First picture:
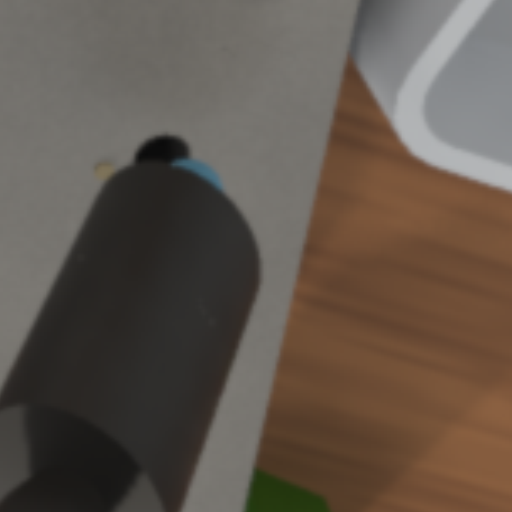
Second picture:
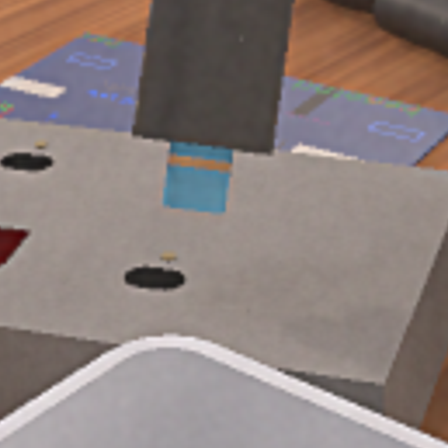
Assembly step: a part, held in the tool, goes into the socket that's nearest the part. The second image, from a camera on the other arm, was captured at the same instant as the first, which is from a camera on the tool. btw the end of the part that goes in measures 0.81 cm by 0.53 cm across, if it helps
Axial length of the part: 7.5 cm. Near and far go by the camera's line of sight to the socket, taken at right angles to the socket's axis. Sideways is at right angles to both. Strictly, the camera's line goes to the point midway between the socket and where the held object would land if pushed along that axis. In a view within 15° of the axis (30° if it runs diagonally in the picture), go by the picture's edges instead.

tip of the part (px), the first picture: [197, 194]
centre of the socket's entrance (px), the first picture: [160, 168]
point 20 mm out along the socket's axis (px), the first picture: [217, 310]
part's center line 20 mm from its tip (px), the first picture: [139, 332]
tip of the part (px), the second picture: [193, 210]
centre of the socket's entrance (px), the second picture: [154, 278]
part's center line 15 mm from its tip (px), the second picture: [209, 92]
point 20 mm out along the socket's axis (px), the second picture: [148, 140]
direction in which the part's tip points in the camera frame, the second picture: [-0.14, 0.99, 0.07]
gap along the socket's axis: 10.8 mm
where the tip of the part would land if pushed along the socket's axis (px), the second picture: [195, 283]
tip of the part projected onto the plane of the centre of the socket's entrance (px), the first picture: [166, 122]
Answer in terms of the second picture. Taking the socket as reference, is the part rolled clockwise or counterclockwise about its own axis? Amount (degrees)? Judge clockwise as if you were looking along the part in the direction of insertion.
23 degrees counterclockwise
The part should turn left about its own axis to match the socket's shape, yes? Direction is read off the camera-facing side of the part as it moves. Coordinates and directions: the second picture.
yes
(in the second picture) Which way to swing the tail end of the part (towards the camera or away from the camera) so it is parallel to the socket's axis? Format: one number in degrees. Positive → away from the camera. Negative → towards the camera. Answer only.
-27
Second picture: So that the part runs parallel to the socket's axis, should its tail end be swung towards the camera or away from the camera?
towards
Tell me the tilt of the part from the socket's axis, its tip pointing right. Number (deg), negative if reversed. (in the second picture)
-10
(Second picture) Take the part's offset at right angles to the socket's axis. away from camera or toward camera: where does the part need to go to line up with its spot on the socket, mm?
away from camera, 1.9 mm
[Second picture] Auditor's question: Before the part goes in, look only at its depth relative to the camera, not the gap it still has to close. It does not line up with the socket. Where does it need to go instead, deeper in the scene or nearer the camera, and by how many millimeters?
Deeper in the scene, 1.9 mm
